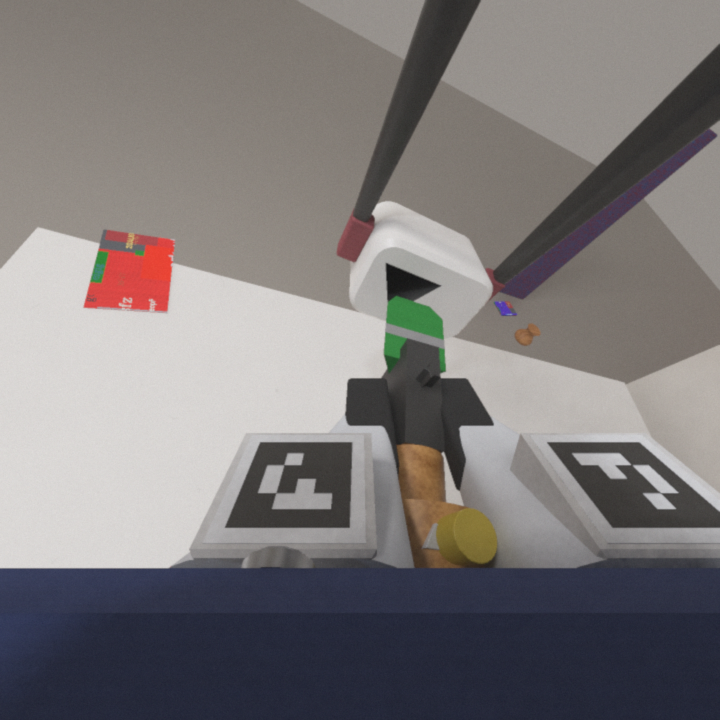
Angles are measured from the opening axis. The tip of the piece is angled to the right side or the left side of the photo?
It is angled to the right side.
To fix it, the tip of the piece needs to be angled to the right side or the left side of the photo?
It needs to be angled to the left side.
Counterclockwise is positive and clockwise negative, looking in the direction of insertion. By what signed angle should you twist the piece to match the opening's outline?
-7°
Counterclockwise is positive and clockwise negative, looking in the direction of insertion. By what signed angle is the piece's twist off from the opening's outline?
+7°
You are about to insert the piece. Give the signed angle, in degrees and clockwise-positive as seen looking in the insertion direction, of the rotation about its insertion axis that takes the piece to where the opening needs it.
+7°
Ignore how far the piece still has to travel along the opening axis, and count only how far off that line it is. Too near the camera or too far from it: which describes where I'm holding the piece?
Too far from it.
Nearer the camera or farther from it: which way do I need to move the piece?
Nearer the camera.
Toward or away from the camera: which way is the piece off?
Away from the camera
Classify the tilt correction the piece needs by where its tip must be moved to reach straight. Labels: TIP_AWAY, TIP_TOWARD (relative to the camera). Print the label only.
TIP_AWAY
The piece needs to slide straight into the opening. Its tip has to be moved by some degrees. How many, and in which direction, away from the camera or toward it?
4 degrees, away from the camera.
